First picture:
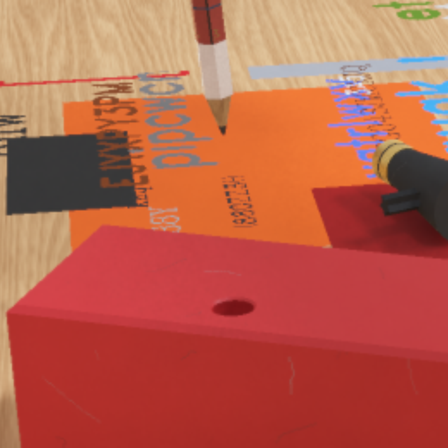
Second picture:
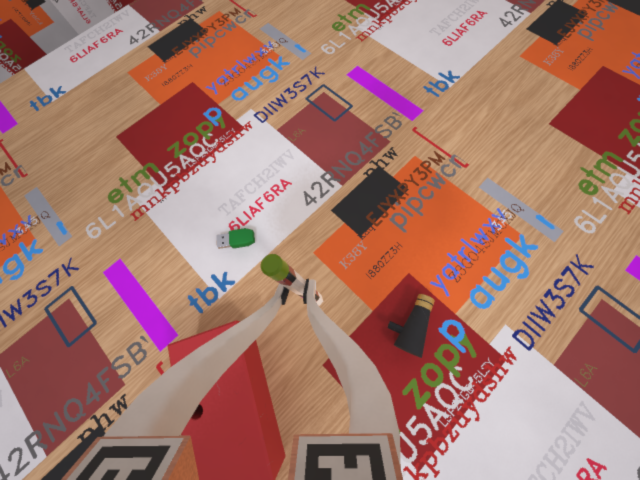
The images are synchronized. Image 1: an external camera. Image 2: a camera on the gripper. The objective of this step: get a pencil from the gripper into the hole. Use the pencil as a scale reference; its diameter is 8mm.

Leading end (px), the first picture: (223, 134)
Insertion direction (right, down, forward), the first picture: [0.00, 0.89, 0.46]
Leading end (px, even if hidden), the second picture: (320, 302)
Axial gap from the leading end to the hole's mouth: 1.4 mm
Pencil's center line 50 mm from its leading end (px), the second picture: (304, 290)
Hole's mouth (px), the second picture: (195, 411)
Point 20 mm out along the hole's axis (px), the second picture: (179, 419)
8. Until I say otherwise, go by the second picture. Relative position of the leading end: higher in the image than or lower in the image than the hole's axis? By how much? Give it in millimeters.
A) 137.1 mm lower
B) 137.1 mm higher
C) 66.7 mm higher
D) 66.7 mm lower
C
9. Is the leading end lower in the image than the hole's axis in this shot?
No
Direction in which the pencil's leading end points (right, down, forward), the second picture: [0.16, 0.32, 0.93]
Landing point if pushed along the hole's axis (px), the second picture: (320, 302)
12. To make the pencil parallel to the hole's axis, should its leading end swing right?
No
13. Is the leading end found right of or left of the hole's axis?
Right
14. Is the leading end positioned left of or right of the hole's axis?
Right
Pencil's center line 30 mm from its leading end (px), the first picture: (208, 21)
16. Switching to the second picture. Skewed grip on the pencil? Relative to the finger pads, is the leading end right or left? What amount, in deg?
Right, 6 degrees
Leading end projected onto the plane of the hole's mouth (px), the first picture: (223, 139)
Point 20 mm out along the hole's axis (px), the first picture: (228, 216)
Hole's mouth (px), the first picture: (233, 306)
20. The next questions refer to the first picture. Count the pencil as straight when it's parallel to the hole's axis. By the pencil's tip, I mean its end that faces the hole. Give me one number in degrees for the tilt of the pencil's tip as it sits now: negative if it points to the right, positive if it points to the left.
-4°
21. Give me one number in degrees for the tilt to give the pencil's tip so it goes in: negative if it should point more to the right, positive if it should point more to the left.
+4°
